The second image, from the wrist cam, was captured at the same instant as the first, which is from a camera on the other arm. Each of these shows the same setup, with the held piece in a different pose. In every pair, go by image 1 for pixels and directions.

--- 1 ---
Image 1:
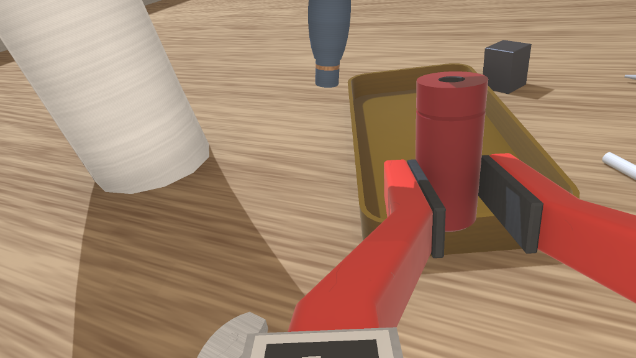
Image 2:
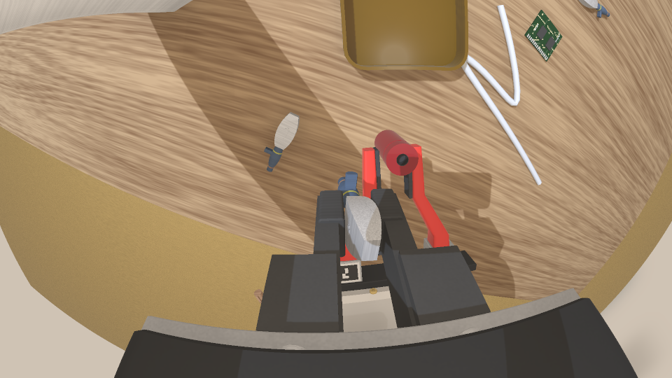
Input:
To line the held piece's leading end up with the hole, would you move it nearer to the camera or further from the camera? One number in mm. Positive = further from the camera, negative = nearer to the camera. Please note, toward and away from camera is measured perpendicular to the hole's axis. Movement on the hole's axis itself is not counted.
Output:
11.3
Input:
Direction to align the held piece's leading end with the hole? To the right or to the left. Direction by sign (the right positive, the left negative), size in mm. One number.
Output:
28.5
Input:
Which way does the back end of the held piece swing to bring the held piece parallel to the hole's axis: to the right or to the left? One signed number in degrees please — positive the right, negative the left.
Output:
-7
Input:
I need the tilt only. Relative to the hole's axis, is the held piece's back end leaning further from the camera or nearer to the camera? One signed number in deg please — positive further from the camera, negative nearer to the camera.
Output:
-1
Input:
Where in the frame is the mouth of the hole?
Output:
(451, 79)
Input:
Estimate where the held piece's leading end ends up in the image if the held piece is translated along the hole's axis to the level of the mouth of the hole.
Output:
(327, 97)

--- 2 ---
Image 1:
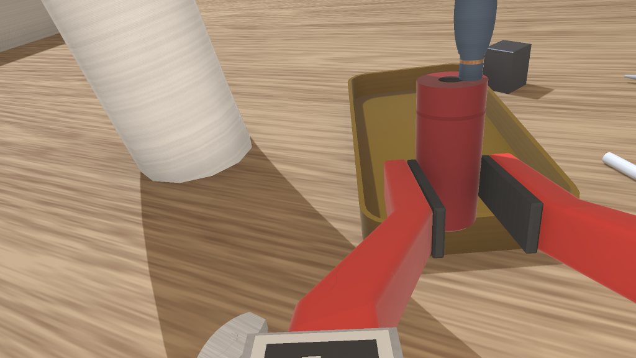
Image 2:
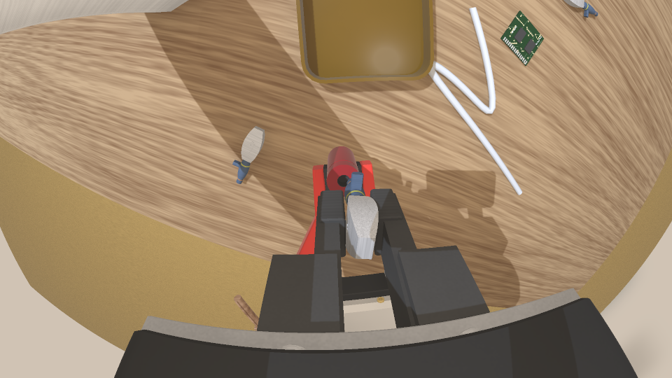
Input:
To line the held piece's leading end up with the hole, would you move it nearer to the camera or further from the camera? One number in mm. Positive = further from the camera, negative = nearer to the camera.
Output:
0.1
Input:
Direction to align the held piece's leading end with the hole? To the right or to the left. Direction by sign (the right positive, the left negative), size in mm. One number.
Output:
-4.2
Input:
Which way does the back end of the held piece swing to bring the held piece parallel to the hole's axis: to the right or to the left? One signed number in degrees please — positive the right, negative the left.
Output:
0
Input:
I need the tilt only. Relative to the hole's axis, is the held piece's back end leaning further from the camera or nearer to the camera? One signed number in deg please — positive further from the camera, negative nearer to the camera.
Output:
0
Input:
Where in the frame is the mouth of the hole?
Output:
(451, 79)
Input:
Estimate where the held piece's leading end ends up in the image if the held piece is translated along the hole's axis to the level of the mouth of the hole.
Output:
(470, 79)

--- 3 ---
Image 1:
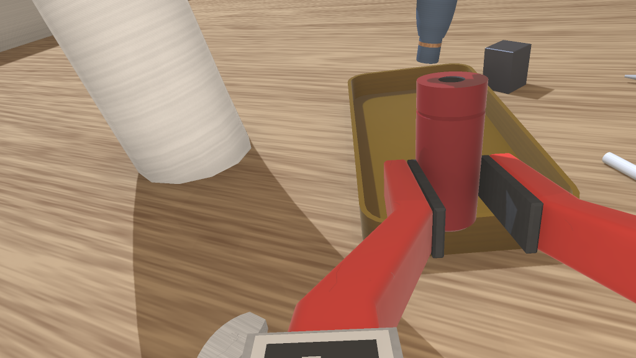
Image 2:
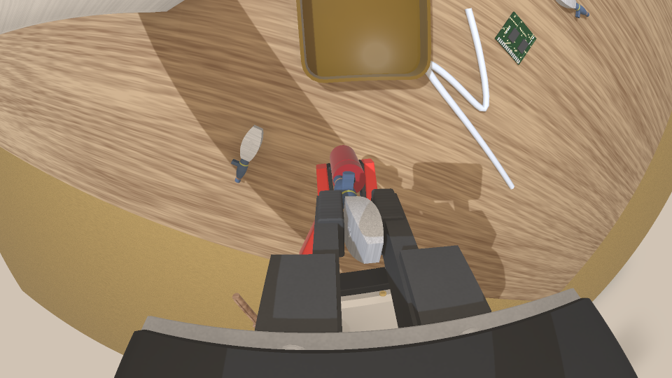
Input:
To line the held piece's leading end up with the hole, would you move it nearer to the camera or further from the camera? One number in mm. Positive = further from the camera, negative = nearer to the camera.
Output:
-0.9
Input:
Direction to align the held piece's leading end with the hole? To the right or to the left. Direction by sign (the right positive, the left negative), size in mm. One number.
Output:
5.8
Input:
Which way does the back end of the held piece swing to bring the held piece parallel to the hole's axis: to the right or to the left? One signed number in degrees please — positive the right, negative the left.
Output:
-8
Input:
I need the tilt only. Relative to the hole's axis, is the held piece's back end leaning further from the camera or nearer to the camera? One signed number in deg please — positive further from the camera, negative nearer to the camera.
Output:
-2
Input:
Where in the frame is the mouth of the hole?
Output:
(451, 79)
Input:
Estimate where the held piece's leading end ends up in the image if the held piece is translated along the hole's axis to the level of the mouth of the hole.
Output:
(426, 78)
